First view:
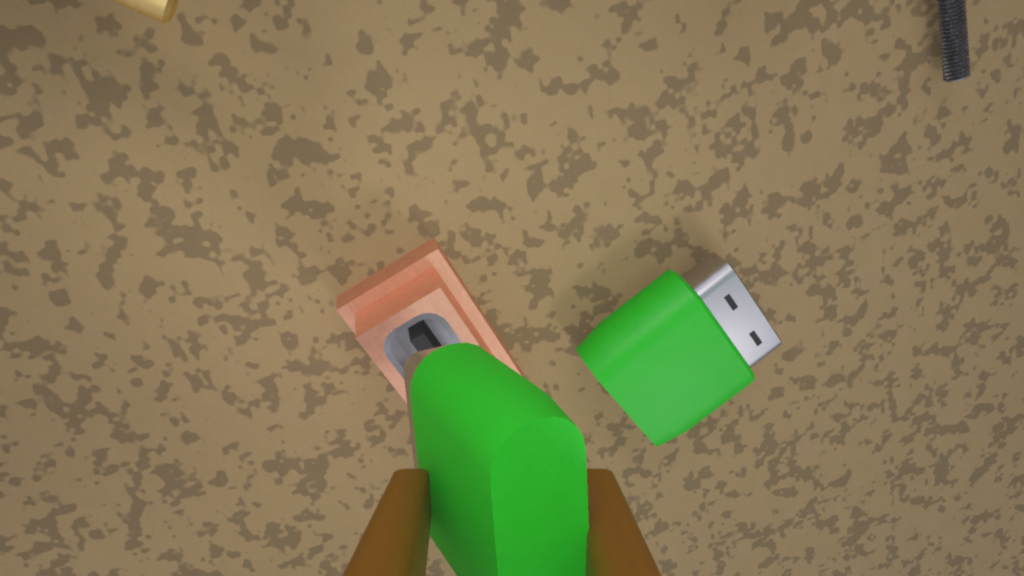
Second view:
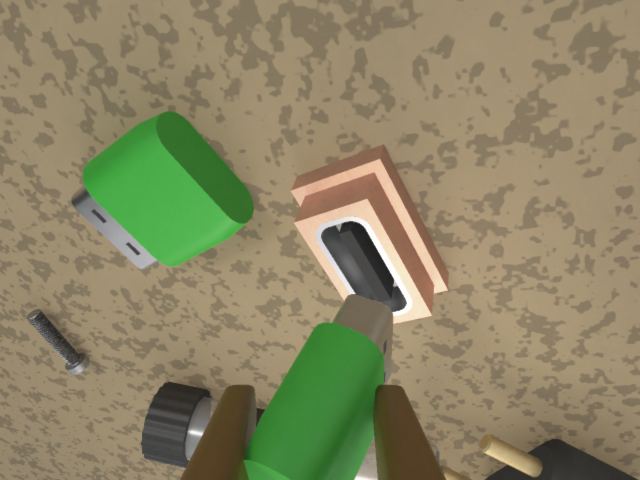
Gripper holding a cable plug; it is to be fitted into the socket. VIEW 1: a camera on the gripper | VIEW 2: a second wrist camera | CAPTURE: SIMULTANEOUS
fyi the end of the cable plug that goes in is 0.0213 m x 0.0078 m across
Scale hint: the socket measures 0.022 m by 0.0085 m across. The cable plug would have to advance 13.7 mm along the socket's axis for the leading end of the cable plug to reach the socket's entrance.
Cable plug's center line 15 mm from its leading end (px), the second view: (329,416)
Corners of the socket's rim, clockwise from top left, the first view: (383,342), (433,312), (504,414), (459,441)
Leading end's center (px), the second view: (370,337)

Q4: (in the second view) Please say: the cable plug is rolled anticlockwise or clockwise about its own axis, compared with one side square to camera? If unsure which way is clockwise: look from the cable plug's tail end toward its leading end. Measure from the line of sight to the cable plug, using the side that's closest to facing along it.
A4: Anticlockwise
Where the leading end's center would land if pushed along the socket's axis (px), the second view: (380,281)
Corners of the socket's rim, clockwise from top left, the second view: (315,230), (359,217), (411,308), (370,317)

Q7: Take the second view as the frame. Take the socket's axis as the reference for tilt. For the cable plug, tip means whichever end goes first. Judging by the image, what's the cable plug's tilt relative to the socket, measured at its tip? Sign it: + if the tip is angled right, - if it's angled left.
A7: 13.9°

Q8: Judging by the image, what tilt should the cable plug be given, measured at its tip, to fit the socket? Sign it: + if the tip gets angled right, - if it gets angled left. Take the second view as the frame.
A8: -13.9°
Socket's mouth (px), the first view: (447,380)
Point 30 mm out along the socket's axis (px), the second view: (333,411)
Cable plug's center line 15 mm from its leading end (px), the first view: (484,473)
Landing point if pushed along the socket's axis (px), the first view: (426,371)
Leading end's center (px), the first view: (437,423)
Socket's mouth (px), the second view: (365,270)
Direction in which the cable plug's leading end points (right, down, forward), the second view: [0.45, -0.67, 0.59]

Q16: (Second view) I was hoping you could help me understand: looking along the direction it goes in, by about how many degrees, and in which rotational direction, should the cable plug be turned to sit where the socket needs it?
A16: 28.0° counterclockwise

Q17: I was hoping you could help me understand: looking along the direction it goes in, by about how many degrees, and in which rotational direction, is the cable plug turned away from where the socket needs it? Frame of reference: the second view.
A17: 28.0° clockwise

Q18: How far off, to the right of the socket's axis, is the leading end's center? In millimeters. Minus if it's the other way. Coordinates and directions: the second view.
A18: 3

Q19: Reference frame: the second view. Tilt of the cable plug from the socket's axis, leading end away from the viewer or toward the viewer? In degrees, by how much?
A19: 10.6 degrees toward
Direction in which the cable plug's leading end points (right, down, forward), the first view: [-0.45, -0.22, 0.87]
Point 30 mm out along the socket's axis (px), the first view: (480,515)

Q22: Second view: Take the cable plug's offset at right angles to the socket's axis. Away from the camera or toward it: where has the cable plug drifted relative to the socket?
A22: Away from it

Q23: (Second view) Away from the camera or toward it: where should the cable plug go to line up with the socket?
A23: Toward it

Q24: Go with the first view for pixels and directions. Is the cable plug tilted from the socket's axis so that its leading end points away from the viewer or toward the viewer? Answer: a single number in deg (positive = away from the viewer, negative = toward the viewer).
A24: 7.0

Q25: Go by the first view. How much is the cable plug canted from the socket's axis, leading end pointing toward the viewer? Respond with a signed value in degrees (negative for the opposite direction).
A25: -7.0

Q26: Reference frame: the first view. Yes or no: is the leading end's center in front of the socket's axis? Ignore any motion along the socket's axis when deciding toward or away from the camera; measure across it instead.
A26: Yes
